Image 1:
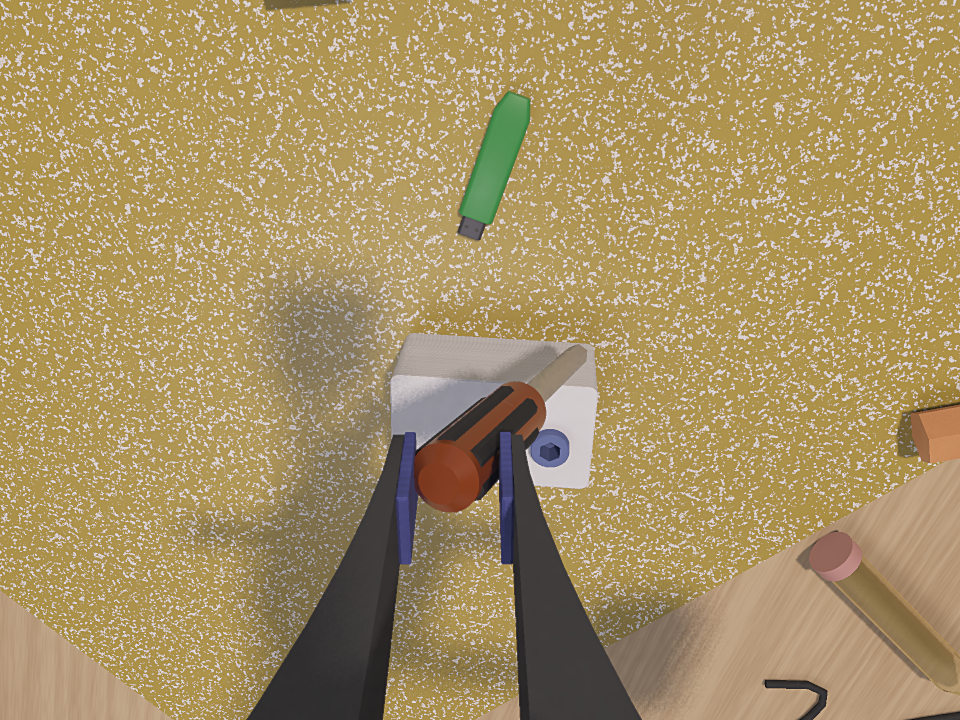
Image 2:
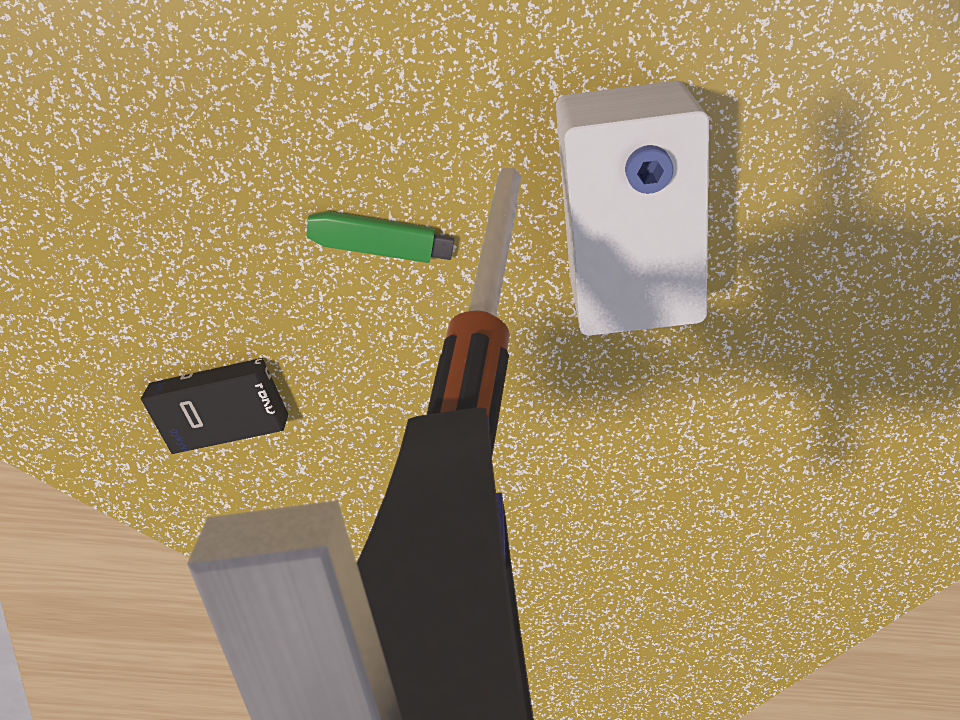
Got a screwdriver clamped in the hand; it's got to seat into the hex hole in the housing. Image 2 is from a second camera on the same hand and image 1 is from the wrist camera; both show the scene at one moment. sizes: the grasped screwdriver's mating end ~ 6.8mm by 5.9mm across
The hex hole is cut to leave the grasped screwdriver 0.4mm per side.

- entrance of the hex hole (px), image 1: [549, 452]
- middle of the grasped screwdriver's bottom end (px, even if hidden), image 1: [577, 354]
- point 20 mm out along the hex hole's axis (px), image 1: [549, 487]
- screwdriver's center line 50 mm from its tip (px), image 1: [527, 400]
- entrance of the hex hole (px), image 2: [650, 172]
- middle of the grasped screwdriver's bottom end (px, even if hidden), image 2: [509, 175]
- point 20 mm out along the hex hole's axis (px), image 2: [663, 199]
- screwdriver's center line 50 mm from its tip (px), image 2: [483, 307]
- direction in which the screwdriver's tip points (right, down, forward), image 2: [0.15, -0.77, 0.63]
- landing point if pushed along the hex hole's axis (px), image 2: [509, 169]
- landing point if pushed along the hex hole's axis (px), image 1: [577, 347]
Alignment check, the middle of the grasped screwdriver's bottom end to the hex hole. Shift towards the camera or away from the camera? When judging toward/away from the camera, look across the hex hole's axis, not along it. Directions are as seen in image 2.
away
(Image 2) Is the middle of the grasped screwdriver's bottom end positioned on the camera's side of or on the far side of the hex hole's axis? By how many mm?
camera's side, 13.4 mm
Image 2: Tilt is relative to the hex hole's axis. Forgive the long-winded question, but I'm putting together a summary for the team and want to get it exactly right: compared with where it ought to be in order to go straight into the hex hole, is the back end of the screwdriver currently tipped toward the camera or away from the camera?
Away
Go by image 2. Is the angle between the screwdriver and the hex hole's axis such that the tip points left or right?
right
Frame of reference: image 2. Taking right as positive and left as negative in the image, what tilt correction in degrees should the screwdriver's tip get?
-14°
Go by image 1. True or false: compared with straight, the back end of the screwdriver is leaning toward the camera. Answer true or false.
true
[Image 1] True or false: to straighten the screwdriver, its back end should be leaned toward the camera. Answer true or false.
false
